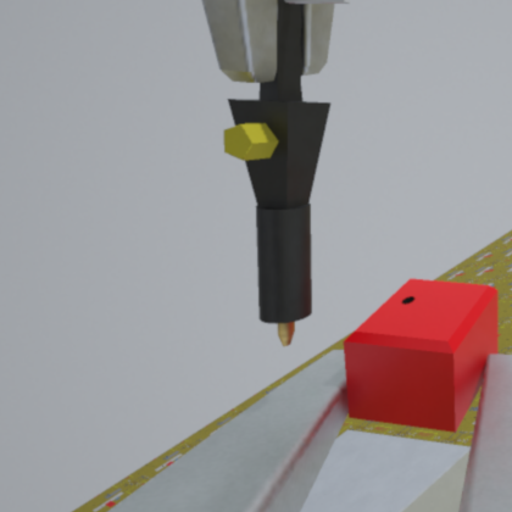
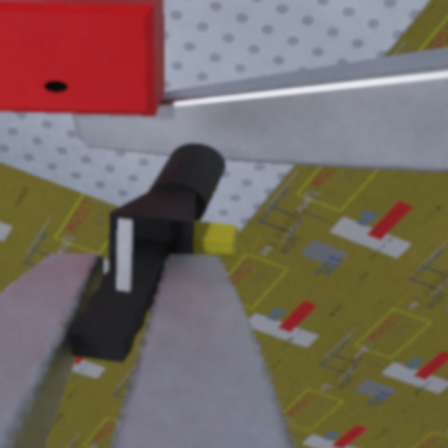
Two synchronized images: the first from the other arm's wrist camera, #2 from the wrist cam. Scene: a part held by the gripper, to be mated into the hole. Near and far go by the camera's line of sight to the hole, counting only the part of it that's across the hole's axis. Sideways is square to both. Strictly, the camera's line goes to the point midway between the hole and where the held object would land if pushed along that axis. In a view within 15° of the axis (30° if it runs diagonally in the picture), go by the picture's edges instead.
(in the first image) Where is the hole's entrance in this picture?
(408, 300)

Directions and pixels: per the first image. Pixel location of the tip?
(286, 344)

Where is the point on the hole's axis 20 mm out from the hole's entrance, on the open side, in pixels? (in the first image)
(403, 195)

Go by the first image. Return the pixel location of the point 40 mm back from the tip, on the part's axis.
(281, 81)

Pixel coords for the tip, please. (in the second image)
(203, 153)

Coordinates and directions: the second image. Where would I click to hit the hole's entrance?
(55, 86)

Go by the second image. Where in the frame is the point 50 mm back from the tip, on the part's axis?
(126, 294)

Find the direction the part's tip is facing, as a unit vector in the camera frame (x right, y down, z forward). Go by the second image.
[0.16, -0.31, 0.94]

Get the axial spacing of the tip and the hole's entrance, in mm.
1 mm

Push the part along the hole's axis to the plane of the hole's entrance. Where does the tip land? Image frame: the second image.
(203, 150)

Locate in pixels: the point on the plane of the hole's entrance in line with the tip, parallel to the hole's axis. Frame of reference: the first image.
(287, 351)

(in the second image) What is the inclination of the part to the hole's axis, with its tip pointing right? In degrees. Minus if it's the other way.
+6.3

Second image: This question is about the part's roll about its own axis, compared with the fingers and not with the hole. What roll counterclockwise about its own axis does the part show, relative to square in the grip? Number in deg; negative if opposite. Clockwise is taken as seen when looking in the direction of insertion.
-3.8

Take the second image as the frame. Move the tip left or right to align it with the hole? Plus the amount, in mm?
Left, 27 mm

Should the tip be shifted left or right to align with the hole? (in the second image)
Left

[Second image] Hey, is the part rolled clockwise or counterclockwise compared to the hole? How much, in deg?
Clockwise, 2.4 deg

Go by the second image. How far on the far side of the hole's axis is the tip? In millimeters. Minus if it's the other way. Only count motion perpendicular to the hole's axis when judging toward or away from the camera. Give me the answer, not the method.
0
